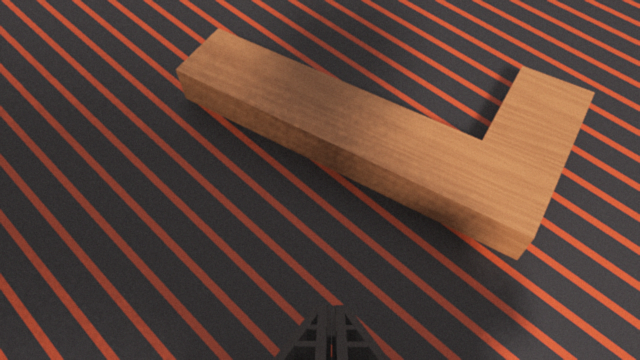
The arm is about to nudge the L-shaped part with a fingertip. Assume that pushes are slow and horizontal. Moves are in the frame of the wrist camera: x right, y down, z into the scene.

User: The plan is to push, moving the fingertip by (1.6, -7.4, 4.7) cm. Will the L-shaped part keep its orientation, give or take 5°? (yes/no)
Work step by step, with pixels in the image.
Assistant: The push goes from (331, 325) to (370, 92).
In the image, it goes mostly up.
The center of mass is at (392, 131). Projected to the push's height, it's at (393, 126).
The push's line passes left of the center of mass.
Pushing up, left of the center of mass, turns it clockwise.
Answer: no
